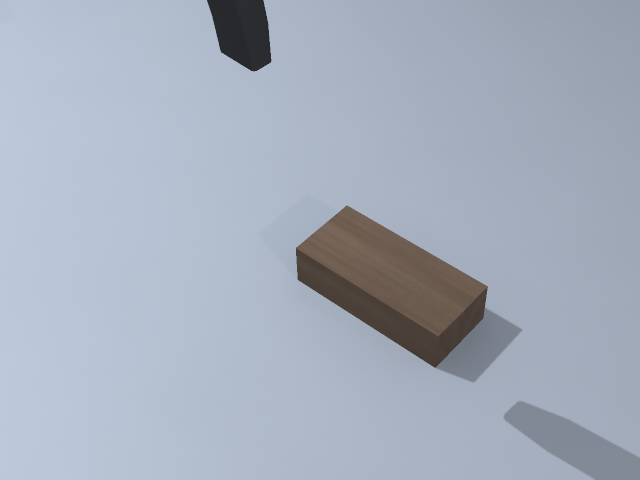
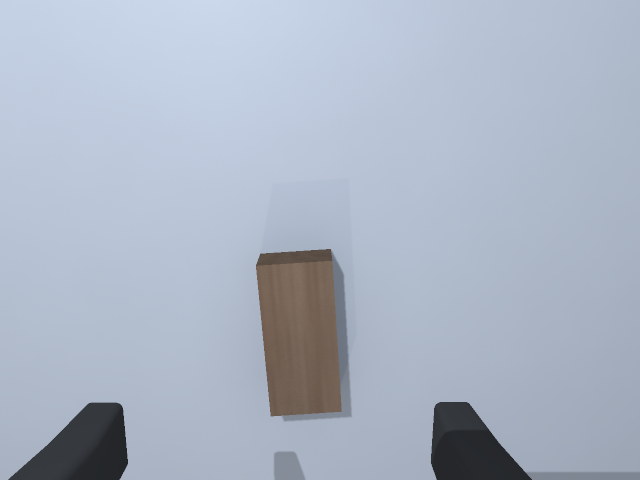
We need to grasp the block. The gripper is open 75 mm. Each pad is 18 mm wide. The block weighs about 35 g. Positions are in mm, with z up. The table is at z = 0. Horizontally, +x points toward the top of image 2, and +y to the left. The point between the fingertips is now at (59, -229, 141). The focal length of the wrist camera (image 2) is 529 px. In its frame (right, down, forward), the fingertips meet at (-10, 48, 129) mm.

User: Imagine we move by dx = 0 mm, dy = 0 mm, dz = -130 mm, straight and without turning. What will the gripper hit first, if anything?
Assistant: Nothing

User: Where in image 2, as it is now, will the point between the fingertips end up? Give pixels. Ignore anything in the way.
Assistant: (295, 274)

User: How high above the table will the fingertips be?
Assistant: 10 mm

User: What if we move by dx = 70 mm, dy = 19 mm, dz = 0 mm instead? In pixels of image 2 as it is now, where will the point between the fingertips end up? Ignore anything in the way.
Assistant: (184, 145)

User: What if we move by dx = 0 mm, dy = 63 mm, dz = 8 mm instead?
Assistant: (4, 458)
